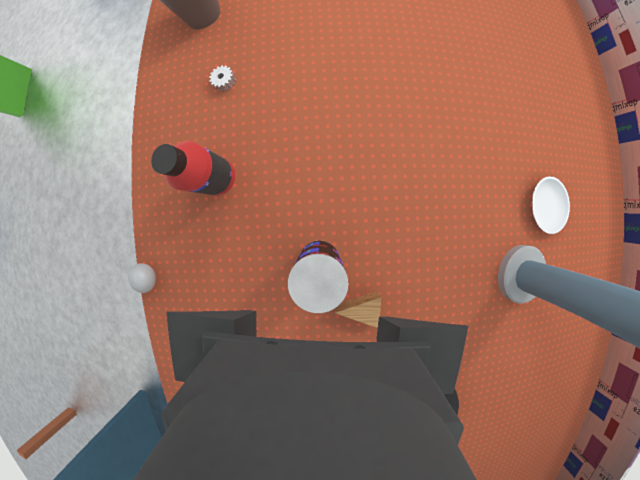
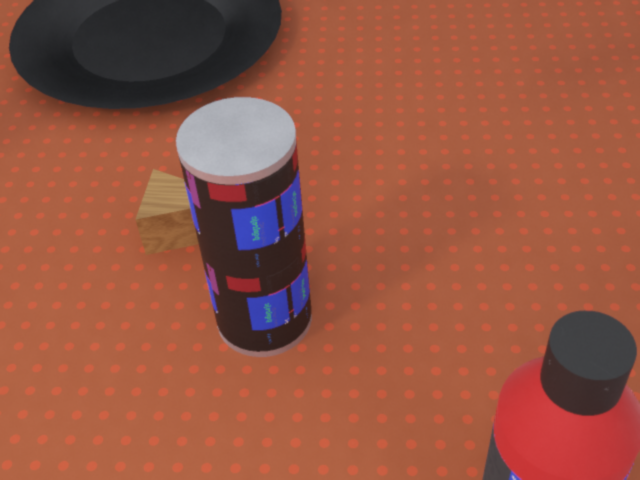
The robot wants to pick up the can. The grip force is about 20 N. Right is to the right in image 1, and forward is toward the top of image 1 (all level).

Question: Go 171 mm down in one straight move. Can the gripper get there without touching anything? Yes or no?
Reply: No
